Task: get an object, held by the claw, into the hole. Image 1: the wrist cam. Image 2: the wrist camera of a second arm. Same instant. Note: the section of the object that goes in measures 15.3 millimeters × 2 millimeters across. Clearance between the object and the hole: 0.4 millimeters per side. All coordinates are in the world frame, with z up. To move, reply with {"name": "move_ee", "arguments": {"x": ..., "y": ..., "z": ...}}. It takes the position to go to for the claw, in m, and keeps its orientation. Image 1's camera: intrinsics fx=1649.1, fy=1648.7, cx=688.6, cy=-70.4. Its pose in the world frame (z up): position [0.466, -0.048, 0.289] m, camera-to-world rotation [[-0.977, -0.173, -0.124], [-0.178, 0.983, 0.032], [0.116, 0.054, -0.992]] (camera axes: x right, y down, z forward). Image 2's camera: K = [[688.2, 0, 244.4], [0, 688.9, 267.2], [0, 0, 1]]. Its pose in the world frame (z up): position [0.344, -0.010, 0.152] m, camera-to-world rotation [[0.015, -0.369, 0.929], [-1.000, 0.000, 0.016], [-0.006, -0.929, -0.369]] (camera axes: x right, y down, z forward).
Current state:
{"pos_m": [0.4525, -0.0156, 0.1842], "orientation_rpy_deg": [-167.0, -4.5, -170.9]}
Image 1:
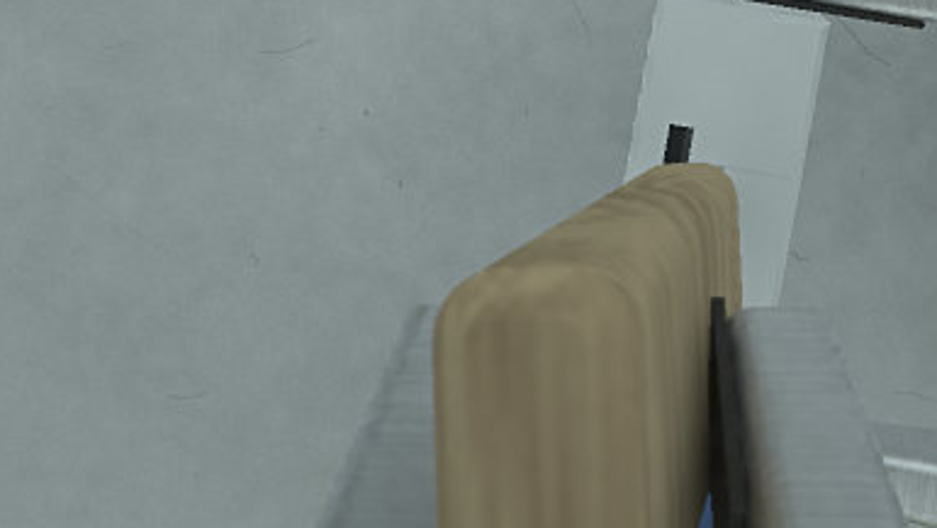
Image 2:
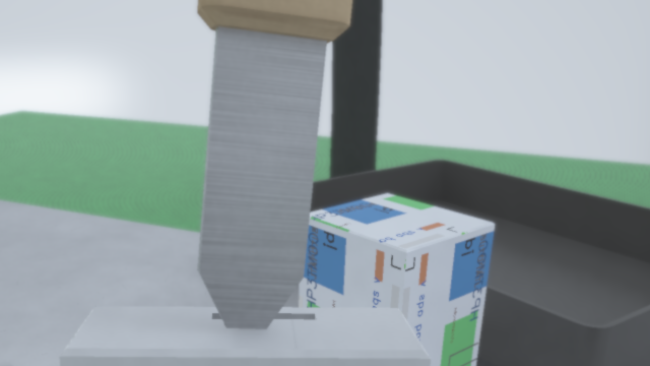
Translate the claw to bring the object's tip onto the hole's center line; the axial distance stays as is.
{"name": "move_ee", "arguments": {"x": 0.4591, "y": -0.0182, "z": 0.1835}}
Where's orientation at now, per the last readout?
[-167.0, -4.5, -170.9]
